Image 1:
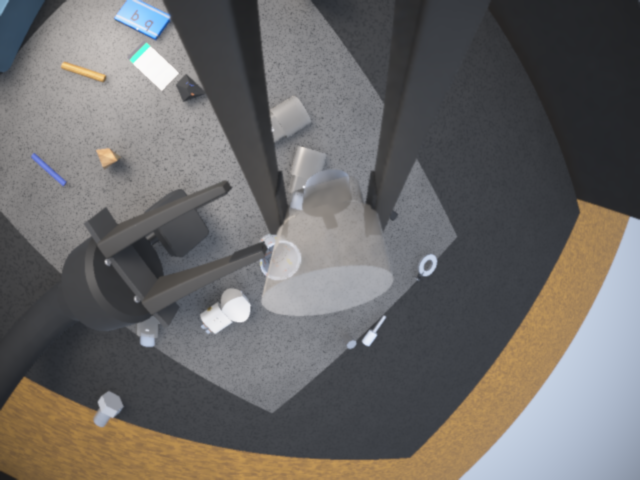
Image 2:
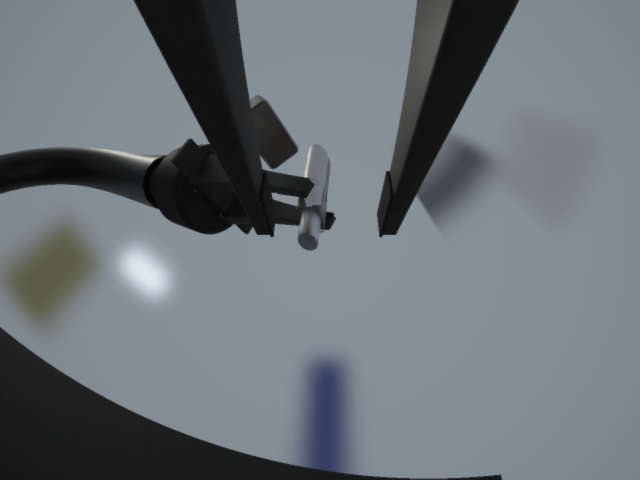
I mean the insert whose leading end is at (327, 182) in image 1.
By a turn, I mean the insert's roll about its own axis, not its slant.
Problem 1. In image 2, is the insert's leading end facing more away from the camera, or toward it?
Toward

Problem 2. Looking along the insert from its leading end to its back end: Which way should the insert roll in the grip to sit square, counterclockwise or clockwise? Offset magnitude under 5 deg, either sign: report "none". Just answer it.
Counterclockwise

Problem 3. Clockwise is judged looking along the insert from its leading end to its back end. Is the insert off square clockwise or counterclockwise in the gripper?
Clockwise

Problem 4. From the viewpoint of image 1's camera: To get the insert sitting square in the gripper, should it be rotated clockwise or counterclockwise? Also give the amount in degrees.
Clockwise, 17.5 deg

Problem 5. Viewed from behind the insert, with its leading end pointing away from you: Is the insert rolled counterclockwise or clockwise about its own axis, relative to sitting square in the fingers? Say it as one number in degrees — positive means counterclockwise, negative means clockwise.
17.5
